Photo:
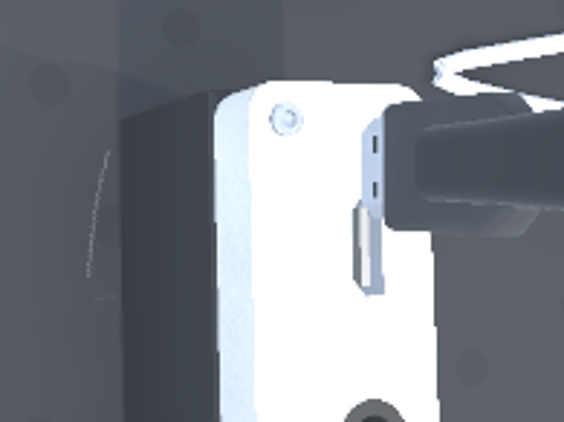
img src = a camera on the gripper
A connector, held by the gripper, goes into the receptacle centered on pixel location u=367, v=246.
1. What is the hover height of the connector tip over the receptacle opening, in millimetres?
7 mm
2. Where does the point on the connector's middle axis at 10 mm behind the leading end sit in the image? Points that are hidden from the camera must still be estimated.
(408, 166)
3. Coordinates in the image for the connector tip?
(376, 167)
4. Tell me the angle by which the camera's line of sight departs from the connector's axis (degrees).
25.6°
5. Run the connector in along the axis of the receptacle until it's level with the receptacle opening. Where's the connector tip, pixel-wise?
(352, 172)
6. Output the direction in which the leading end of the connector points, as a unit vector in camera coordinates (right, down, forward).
[-0.35, 0.05, 0.94]
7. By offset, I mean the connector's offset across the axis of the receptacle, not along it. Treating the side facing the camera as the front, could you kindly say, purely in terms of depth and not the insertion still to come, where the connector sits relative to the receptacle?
In front of it
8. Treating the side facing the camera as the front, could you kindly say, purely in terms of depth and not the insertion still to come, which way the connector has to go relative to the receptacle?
Toward the back
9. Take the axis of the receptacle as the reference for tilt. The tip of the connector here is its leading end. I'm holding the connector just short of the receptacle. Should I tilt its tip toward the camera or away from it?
Toward the camera.
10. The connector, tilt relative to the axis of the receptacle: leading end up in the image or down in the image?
up
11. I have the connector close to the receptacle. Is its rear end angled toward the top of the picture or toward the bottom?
Bottom
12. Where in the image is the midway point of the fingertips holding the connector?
(488, 164)
